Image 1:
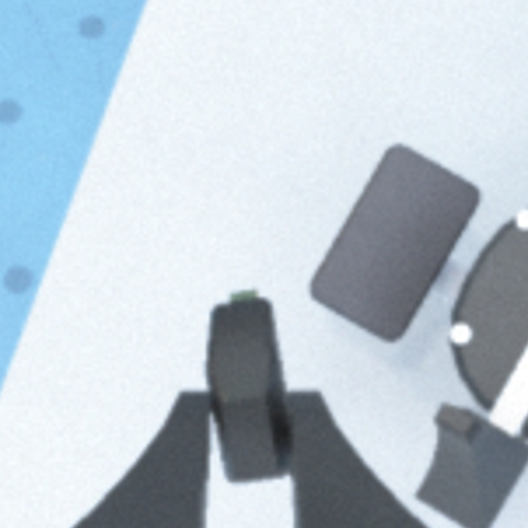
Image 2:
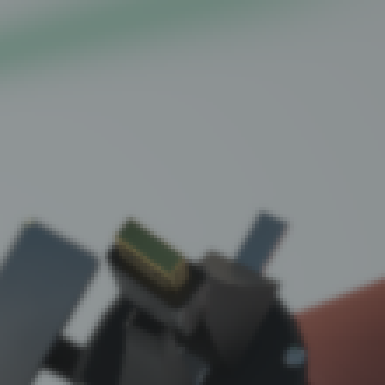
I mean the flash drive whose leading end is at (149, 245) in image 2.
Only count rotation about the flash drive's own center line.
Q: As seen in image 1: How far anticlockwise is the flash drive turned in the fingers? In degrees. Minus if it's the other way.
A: 9
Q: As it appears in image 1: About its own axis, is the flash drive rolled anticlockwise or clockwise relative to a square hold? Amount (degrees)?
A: Anticlockwise, 9°
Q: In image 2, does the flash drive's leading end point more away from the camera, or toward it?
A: Toward
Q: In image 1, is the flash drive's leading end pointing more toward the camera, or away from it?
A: Away
